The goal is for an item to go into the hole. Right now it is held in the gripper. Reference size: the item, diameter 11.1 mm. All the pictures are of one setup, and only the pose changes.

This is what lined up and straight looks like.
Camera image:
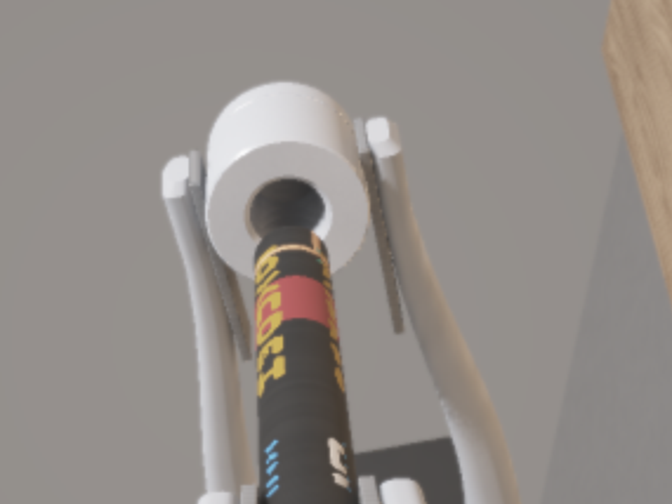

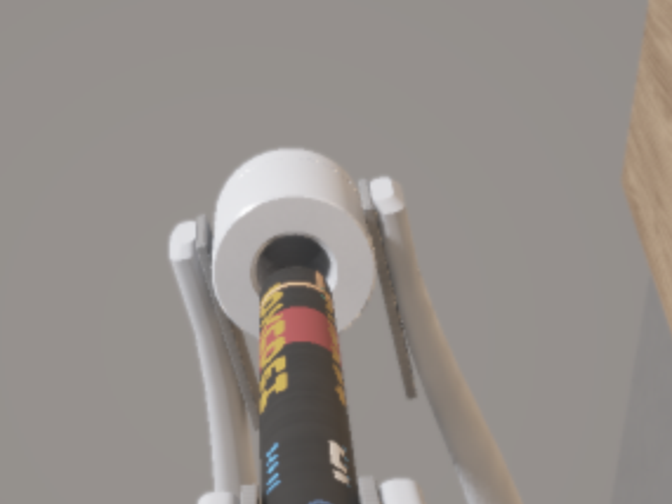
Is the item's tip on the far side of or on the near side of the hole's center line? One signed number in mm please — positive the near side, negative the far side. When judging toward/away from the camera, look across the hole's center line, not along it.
0.0

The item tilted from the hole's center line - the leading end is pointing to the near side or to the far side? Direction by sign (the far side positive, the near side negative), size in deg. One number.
0

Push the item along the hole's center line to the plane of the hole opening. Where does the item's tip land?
[293, 272]

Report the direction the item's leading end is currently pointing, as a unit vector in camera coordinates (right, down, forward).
[0.01, -0.40, 0.91]

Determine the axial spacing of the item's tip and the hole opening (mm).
11.6

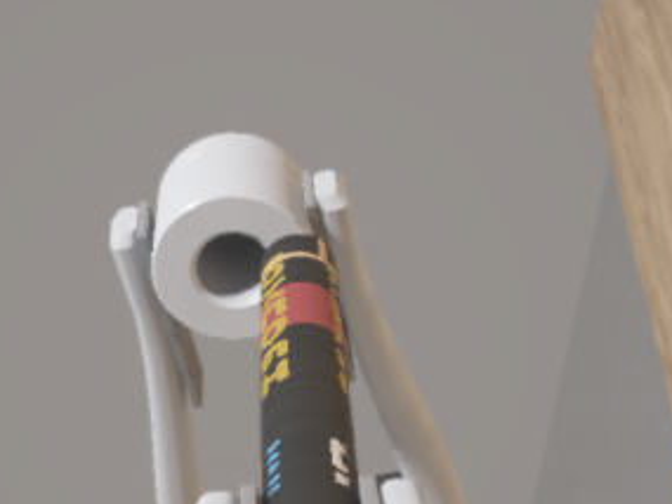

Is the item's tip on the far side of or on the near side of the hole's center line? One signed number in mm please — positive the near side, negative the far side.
5.8

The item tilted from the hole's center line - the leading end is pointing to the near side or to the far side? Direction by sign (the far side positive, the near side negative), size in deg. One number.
1

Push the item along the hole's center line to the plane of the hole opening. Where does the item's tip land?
[295, 234]

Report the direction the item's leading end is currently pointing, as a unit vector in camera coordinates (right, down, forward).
[0.01, -0.48, 0.87]

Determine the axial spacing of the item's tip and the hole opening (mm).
11.3

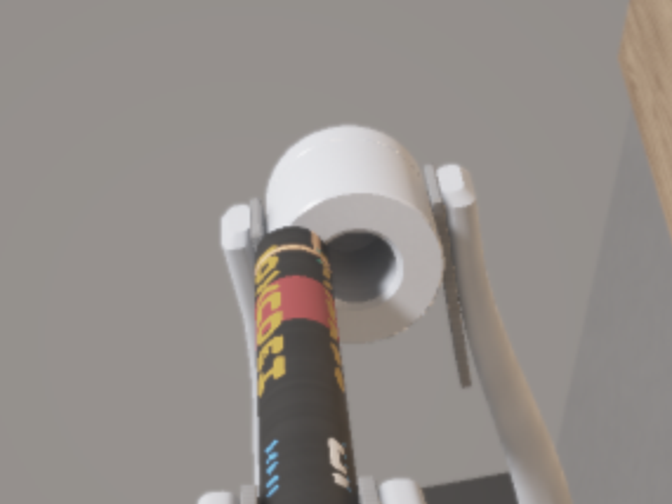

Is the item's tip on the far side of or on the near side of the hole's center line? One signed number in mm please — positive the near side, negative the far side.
3.2

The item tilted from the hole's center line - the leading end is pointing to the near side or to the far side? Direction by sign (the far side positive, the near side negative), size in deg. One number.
0

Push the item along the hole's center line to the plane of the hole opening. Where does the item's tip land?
[291, 259]

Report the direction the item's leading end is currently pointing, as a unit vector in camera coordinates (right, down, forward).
[-0.01, -0.50, 0.86]

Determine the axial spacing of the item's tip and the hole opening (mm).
0.1

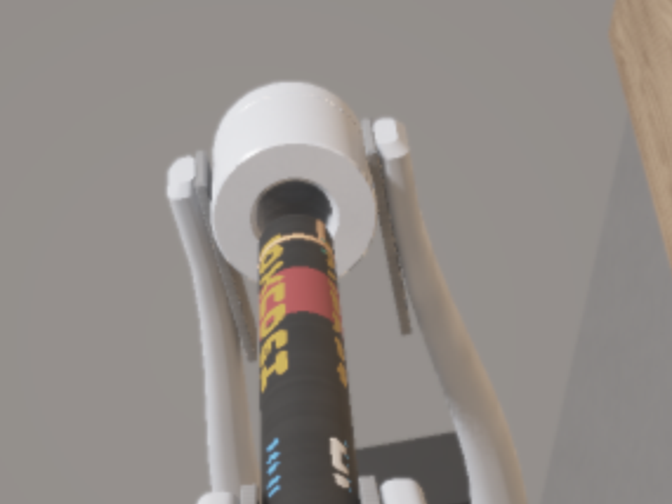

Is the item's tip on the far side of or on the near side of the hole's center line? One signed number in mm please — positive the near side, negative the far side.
1.6

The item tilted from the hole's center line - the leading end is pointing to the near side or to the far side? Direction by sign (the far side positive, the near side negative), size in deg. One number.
-1

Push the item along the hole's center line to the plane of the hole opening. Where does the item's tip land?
[293, 208]

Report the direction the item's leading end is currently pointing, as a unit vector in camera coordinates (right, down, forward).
[0.00, -0.53, 0.85]

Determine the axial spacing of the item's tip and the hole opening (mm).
13.0

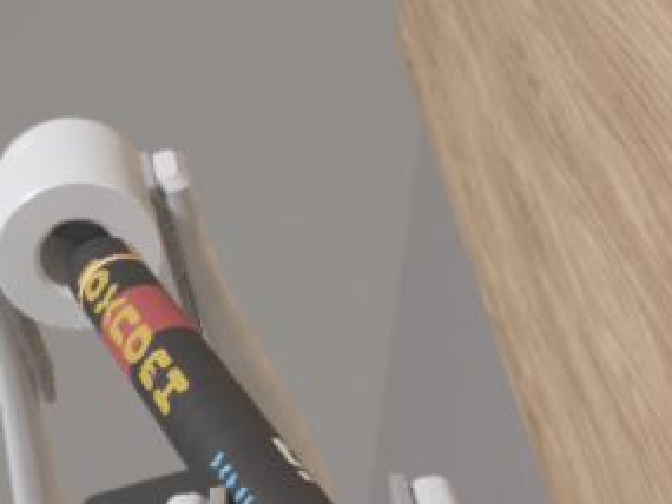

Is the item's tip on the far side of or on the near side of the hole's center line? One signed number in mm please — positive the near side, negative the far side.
4.1

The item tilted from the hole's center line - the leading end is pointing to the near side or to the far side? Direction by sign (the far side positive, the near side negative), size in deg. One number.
-1

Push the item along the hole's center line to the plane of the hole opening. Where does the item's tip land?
[97, 232]

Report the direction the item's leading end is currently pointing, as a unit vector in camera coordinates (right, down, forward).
[-0.40, -0.48, 0.78]

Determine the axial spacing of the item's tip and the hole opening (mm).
12.7

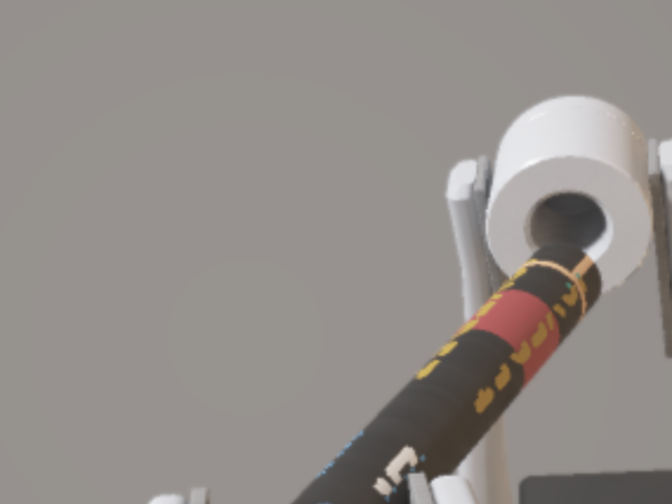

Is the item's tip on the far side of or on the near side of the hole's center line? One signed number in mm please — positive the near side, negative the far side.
4.9

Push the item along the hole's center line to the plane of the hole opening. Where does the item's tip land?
[569, 201]

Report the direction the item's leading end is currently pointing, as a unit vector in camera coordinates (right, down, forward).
[0.54, -0.44, 0.72]

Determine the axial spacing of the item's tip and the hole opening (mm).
26.4

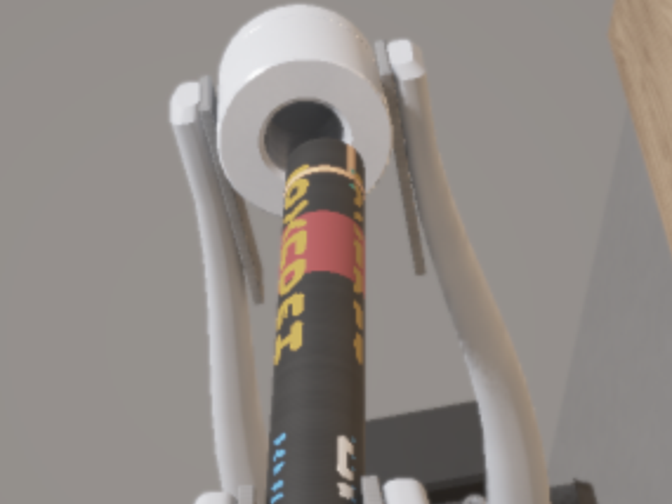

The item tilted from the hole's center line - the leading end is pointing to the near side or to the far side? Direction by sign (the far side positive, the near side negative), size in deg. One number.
-14

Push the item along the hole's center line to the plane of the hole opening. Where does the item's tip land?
[321, 140]

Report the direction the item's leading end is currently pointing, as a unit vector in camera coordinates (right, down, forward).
[0.06, -0.71, 0.71]

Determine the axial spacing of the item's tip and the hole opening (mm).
10.7
